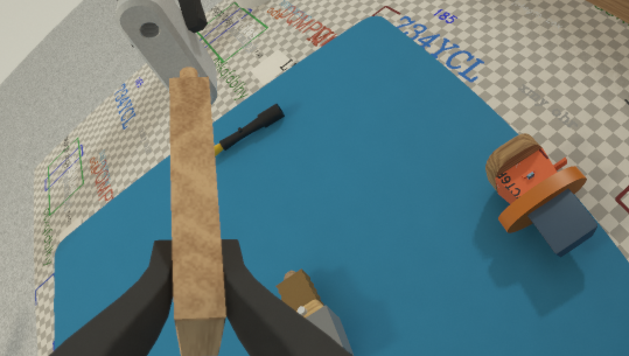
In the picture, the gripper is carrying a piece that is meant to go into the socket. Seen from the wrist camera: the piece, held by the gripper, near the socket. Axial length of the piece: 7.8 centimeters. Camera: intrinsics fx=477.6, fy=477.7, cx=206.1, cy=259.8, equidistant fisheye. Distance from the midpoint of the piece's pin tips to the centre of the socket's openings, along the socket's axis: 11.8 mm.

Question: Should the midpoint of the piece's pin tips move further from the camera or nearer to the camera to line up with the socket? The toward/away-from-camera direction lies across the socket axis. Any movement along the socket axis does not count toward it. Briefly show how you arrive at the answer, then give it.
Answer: Tip at (189, 101), socket at (170, 59)
Gap along the axis ≈ 11.8 mm
Pushed straight in, it lands at (189, 77)
Its miss has a component of 17.7 px further from the camera
Scale that way ≈ 2.22 px/mm
Offset = 17.7 / 2.22 = 8.0 mm
=> Nearer
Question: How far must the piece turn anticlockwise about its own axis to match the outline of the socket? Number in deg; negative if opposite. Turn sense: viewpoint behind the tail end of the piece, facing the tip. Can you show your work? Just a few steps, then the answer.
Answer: Across its tip, its midline runs from (181, 101) to (197, 101)
Matched to the socket, that would run from (181, 104) to (196, 98)
So it's rolled about 26° clockwise
=> 26
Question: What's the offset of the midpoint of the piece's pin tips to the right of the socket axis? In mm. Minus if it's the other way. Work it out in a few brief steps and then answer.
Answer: Tip at (189, 101), socket at (170, 59)
Gap along the axis ≈ 11.8 mm
Pushed straight in, it lands at (189, 77)
Its miss has a component of 18.8 px to the right
Scale that way ≈ 3.01 px/mm
Offset = 18.8 / 3.01 = 6.2 mm
=> 6.2
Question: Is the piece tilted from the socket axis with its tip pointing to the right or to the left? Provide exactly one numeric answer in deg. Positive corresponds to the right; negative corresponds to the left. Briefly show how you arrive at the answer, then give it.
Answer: Tip at (189, 101)
50 mm back along its center line: (195, 241)
If it were straight, that would be at (189, 236)
The difference has a component of 6.4 px to the right
At about 3.74 px/mm, that's 6.4 / 3.74 = 1.7 mm
Its tail end leans asin(1.7 / 50) = 2° that way, so its tip points to the left
=> -2
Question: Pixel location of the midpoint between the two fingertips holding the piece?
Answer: (196, 252)
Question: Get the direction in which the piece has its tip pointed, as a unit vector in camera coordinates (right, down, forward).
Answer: [-0.05, -0.92, 0.38]
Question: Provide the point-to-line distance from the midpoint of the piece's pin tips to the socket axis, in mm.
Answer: 10.1 mm
